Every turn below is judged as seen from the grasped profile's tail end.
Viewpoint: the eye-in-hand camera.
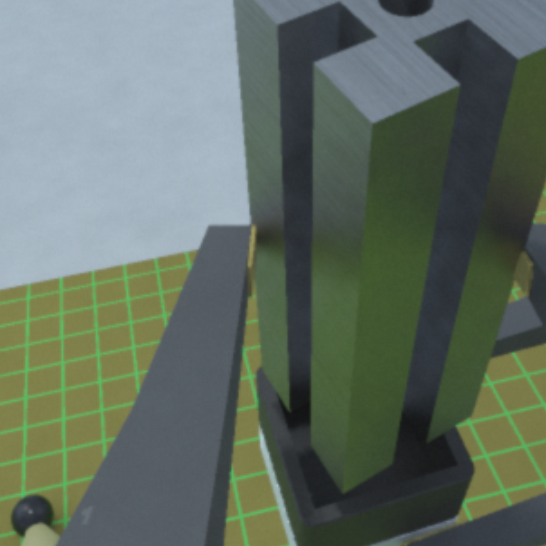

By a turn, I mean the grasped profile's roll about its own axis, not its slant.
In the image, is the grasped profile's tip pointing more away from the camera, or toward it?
away
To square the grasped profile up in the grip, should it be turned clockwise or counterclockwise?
clockwise
